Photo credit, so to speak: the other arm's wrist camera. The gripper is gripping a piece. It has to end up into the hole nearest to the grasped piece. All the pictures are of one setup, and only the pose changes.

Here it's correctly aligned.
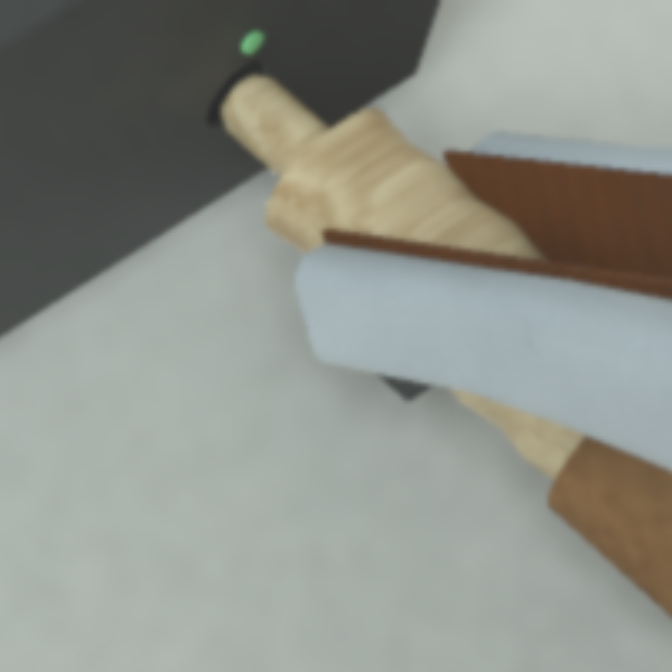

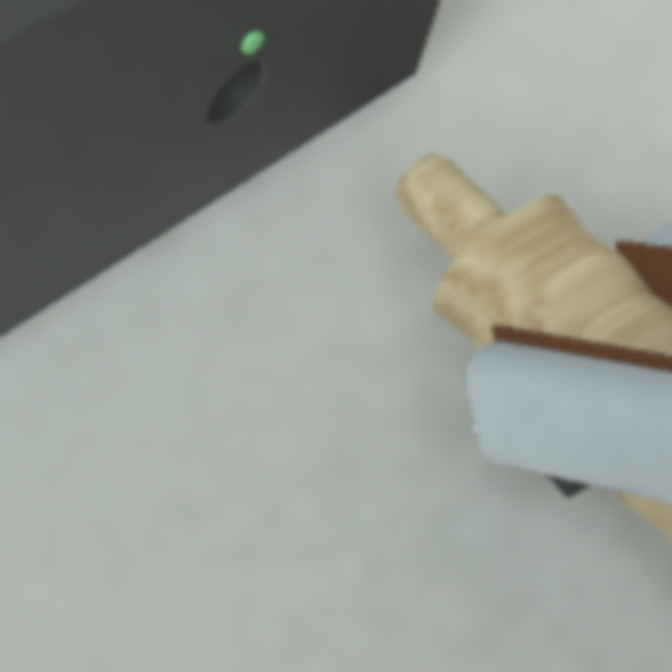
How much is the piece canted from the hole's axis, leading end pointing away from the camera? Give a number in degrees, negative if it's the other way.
+2
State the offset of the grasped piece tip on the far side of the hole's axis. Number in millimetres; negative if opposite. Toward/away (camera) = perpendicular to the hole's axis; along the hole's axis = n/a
+1.0
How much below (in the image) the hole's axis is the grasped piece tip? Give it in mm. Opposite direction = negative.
-4.5
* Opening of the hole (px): [237, 94]

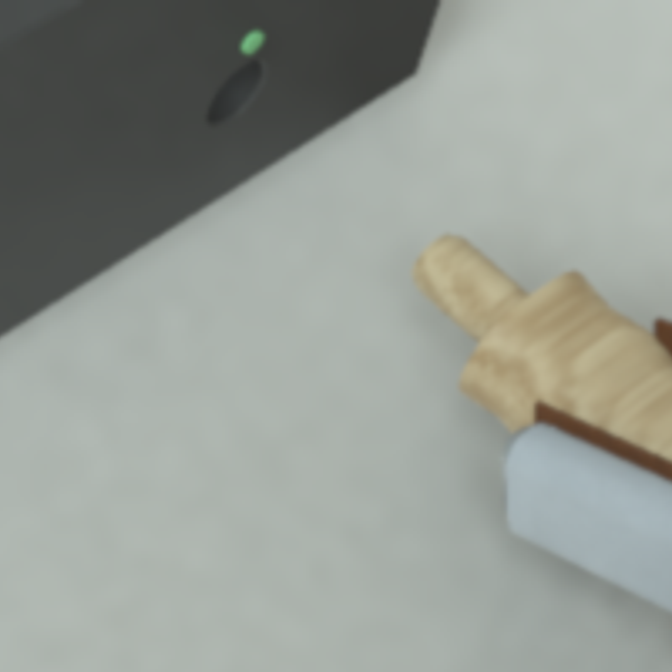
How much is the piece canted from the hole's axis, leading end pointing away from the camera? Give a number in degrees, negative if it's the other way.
0
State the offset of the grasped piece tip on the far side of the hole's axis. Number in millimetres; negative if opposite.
+3.0
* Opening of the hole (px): [237, 94]

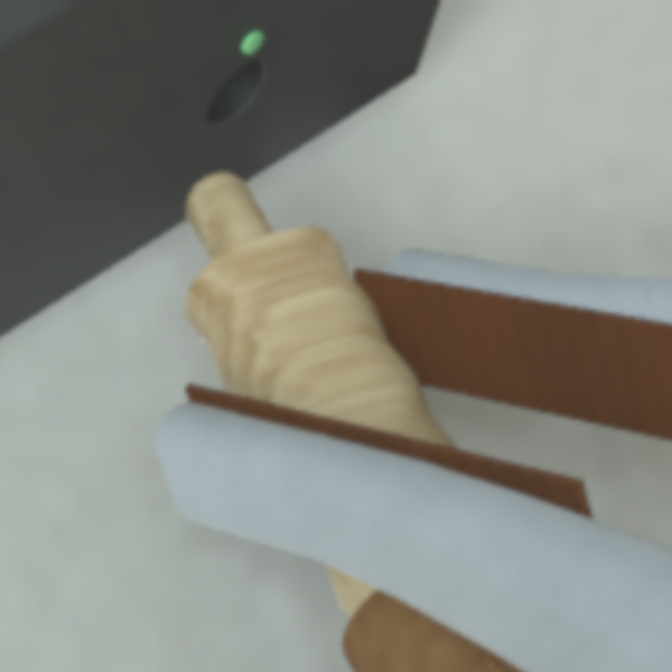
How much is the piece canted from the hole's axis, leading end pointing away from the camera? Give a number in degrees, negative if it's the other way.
+15
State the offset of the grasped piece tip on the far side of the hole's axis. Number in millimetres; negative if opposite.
-5.2
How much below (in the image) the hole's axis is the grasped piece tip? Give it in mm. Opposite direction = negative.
+7.4
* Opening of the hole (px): [237, 94]

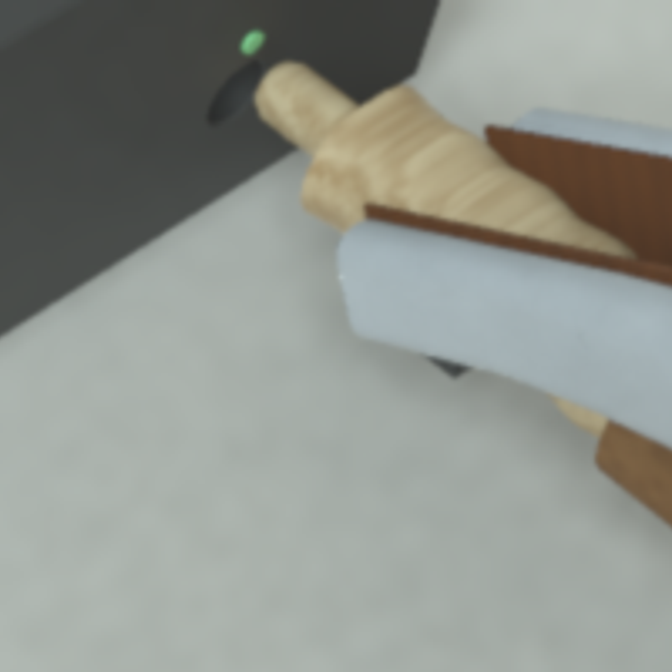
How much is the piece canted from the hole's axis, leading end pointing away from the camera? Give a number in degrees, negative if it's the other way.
+4
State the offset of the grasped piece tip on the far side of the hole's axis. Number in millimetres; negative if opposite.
+2.3
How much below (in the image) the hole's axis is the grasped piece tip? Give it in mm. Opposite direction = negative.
-2.6
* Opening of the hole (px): [237, 94]

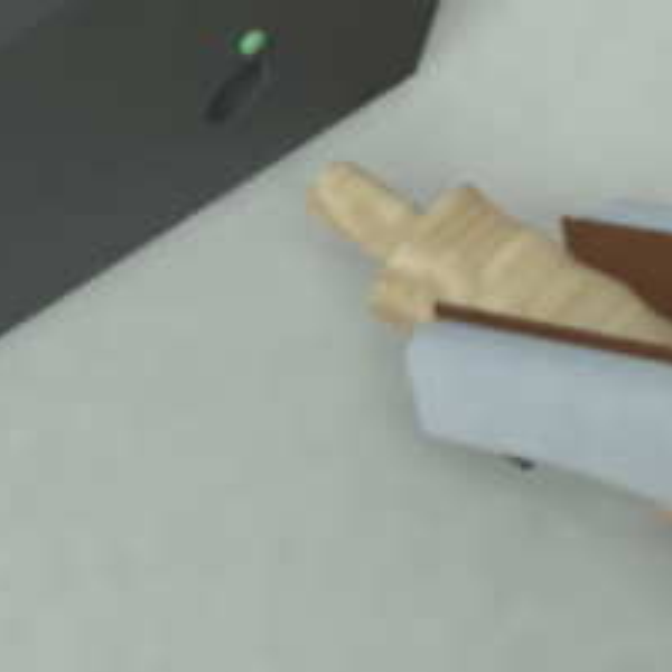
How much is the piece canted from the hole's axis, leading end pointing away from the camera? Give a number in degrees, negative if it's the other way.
-5
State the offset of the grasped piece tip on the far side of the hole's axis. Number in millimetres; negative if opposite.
+0.8
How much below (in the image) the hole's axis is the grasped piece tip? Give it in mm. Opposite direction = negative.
+0.9
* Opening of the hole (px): [237, 94]

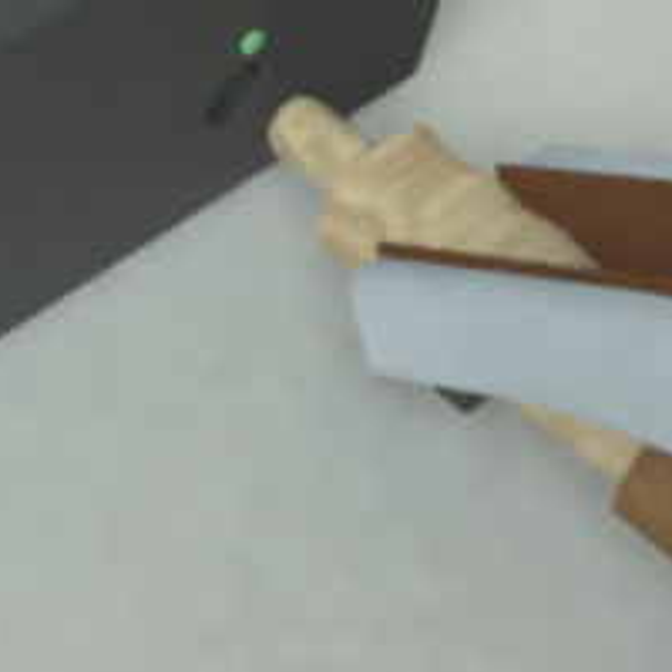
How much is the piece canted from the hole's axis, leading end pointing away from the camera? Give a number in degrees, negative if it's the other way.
0
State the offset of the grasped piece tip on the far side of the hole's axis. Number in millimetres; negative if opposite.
+3.4
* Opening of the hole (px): [237, 94]

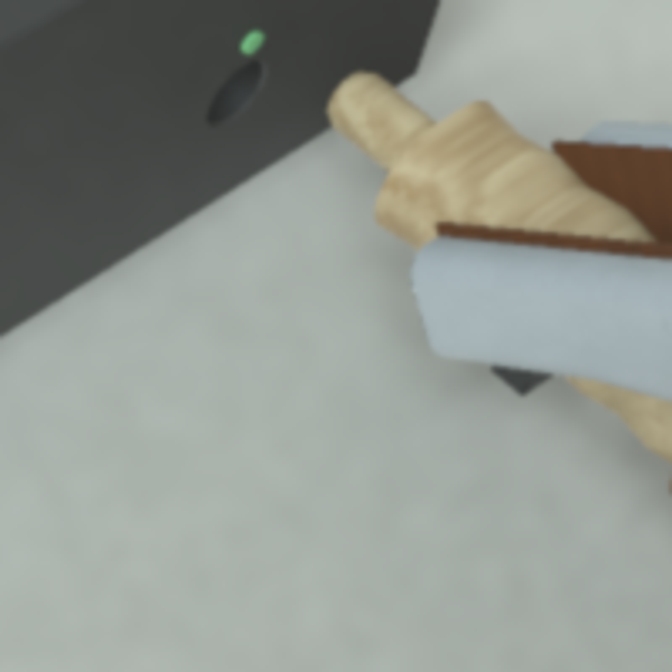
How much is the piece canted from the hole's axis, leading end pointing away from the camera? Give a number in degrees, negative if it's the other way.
+2
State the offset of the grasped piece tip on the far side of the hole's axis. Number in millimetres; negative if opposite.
+3.5
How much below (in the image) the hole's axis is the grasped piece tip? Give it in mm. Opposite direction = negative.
-5.8
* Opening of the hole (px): [237, 94]
